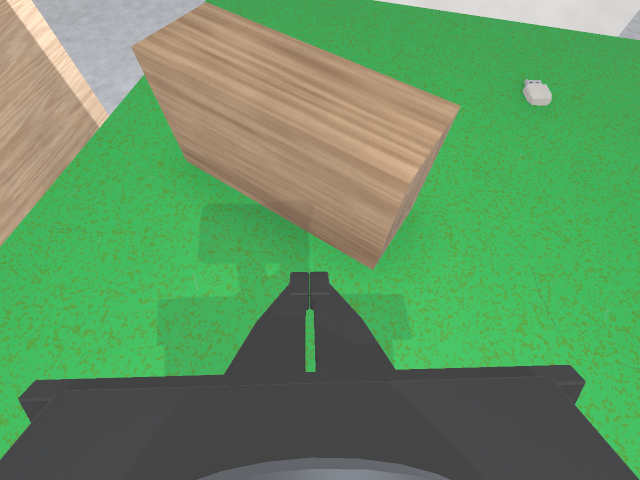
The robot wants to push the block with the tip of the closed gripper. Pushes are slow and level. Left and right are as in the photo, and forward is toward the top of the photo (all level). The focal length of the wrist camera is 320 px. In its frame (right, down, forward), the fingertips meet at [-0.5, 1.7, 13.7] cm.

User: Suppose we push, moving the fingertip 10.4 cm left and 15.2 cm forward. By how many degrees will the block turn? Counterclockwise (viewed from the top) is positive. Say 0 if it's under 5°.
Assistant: -11

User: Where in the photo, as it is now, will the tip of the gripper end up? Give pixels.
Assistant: [154, 60]

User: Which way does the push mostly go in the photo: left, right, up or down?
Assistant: up

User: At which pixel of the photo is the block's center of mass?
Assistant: [291, 139]

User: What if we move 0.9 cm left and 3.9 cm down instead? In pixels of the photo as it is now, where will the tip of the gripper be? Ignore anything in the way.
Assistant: [293, 306]

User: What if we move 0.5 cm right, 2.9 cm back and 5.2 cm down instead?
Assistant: [319, 367]

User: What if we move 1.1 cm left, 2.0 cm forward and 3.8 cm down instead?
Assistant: [291, 271]

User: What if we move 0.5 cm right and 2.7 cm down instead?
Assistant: [319, 299]

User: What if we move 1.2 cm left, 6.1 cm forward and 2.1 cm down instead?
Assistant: [289, 195]

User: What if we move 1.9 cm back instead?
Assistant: [308, 323]

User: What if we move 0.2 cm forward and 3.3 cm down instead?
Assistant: [309, 299]

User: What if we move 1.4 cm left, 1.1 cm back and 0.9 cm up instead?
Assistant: [271, 295]
